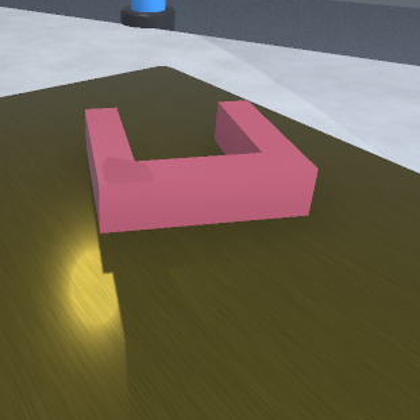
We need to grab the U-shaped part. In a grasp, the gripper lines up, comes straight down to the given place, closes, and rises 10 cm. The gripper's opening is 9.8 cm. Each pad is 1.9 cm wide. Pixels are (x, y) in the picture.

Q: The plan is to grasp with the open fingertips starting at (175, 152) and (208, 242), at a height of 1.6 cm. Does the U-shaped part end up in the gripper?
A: Yes.
